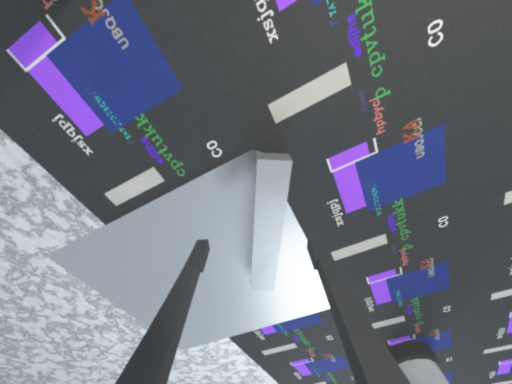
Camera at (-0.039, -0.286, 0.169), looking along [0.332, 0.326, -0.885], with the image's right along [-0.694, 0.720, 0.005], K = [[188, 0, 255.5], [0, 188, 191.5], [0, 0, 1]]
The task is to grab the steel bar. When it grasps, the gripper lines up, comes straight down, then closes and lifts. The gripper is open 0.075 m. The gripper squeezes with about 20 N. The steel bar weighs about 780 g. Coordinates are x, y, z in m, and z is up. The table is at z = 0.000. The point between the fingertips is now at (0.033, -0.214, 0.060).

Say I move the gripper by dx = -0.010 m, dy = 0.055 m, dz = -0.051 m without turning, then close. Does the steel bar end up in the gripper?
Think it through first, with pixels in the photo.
Open fingertips: (265, 232) and (335, 230)
Their height above the table: 0.009 m
Way in: a finger hits the steel bar at (264, 235).
Answer: No
